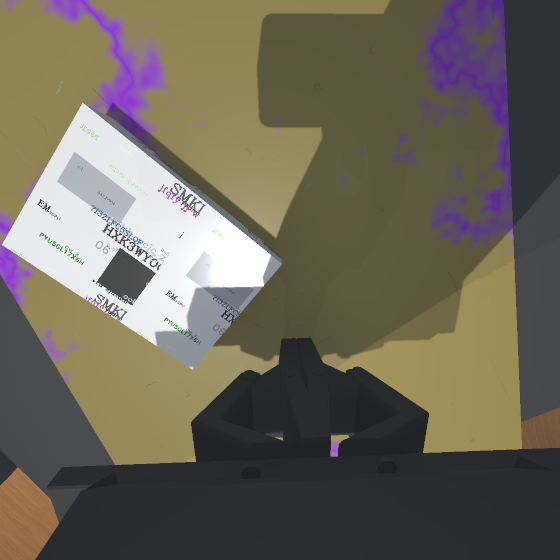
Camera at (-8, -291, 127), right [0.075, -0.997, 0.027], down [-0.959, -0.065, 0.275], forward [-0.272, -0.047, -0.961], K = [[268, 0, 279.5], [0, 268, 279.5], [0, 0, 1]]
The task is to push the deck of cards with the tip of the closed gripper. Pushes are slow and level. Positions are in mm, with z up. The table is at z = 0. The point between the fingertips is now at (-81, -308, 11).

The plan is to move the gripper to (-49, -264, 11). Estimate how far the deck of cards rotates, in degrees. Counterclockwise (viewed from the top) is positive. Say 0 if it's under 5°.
0

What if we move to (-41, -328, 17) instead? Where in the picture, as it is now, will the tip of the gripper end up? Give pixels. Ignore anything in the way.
(350, 286)

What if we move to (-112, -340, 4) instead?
(346, 403)
